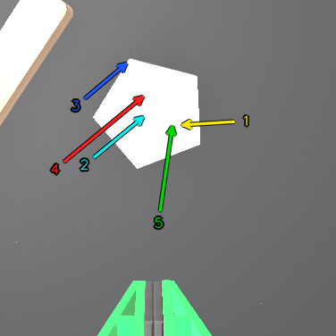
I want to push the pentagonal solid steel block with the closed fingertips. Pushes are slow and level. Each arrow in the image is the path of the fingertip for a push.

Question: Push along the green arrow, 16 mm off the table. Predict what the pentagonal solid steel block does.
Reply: It slides, and turns counterclockwise by about 10° (seen from above).

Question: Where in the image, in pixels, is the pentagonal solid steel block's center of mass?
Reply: (151, 111)

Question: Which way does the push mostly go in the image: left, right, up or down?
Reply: up

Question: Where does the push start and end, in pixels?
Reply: From (160, 210) to (172, 126)
